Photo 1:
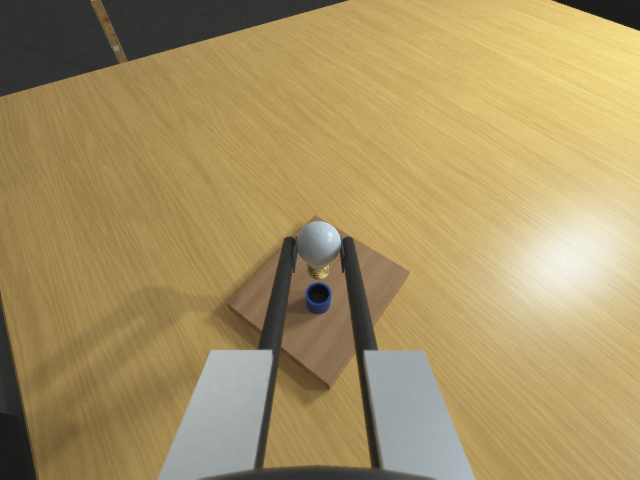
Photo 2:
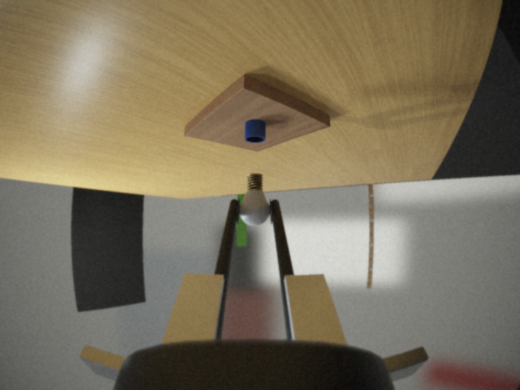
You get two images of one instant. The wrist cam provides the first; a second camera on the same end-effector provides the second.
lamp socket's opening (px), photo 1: (318, 293)
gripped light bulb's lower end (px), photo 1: (318, 270)
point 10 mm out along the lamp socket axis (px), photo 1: (318, 285)
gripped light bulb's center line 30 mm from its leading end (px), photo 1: (318, 238)
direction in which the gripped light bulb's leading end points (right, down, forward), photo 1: [-0.02, 0.59, 0.81]
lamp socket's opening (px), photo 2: (255, 139)
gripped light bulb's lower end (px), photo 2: (255, 174)
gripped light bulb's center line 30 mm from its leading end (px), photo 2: (254, 216)
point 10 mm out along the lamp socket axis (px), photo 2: (255, 152)
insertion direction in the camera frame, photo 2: [0.01, -1.00, 0.09]
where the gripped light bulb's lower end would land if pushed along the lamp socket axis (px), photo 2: (255, 139)
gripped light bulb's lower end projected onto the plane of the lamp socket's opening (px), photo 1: (318, 293)
